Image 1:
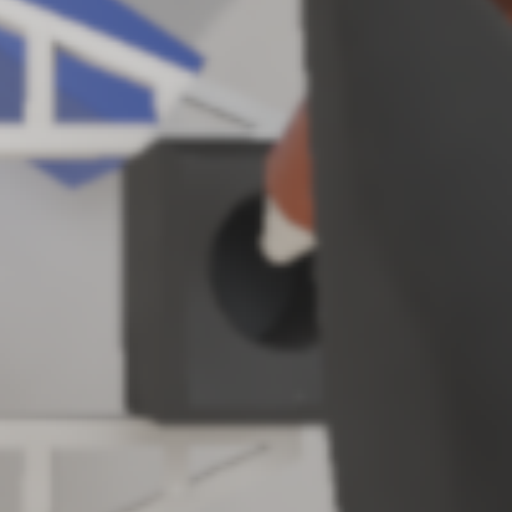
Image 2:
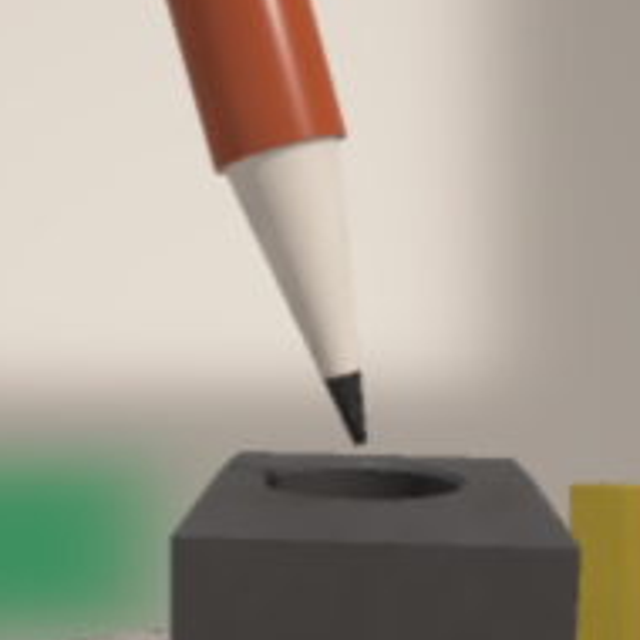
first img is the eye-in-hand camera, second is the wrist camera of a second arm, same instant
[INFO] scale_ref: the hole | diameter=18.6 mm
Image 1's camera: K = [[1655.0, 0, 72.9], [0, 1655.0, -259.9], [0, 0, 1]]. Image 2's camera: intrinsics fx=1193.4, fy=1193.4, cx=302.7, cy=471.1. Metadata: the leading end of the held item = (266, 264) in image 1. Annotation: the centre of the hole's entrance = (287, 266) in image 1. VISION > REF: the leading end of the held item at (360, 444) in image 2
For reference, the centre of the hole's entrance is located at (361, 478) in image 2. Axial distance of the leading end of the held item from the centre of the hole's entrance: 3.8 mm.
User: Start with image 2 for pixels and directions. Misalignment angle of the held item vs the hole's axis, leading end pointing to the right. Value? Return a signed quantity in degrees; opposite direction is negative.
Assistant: 17
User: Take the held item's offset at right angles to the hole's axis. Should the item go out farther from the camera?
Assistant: Yes
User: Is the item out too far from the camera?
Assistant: No
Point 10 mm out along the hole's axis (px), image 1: (306, 264)
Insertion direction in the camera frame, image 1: [-0.10, 0.33, 0.94]
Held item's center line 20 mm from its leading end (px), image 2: (301, 229)
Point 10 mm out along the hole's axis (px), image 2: (364, 373)
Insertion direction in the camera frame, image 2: [-0.02, 0.98, 0.18]
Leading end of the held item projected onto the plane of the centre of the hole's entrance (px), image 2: (359, 485)
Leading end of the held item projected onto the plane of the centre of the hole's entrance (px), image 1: (260, 265)
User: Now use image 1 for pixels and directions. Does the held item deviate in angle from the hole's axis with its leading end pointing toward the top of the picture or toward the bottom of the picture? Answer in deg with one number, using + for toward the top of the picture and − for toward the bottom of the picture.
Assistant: -17
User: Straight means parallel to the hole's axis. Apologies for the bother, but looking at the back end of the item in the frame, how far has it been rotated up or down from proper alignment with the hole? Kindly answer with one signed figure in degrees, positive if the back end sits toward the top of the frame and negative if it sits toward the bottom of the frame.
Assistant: +17°
